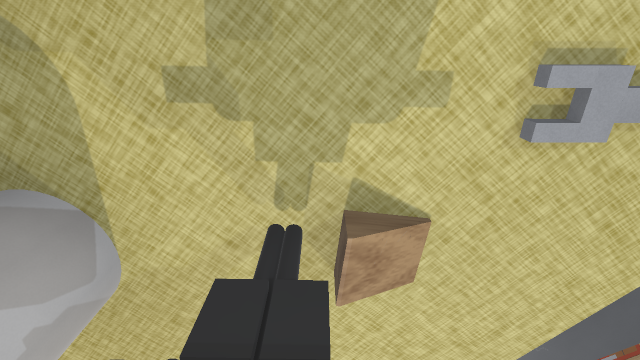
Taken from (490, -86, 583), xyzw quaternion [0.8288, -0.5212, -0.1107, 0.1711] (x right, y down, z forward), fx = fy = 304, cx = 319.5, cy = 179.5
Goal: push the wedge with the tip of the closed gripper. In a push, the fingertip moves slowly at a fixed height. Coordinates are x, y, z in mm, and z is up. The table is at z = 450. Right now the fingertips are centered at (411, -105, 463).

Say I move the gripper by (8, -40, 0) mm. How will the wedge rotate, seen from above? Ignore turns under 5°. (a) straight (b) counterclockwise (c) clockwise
c

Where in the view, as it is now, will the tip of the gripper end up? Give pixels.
(368, 250)

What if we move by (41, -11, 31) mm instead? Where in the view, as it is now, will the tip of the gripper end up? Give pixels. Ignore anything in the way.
(353, 202)

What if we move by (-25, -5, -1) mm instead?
(275, 273)

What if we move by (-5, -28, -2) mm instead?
(333, 258)

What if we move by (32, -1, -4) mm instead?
(317, 172)
